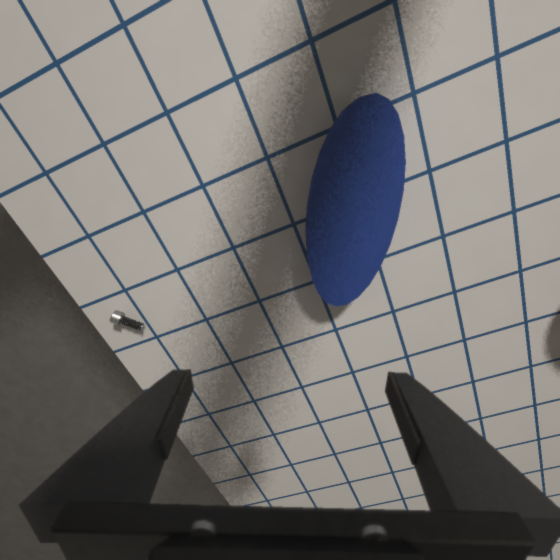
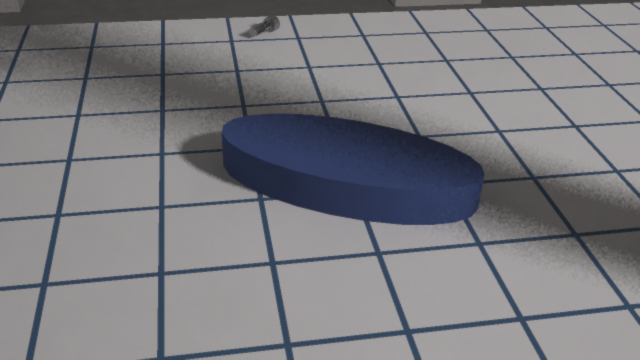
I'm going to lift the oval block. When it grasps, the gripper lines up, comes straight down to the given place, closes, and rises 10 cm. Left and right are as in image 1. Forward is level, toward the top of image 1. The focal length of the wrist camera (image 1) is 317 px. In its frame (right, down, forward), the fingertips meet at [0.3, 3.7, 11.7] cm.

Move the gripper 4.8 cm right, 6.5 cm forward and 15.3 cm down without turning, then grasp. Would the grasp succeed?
Yes.
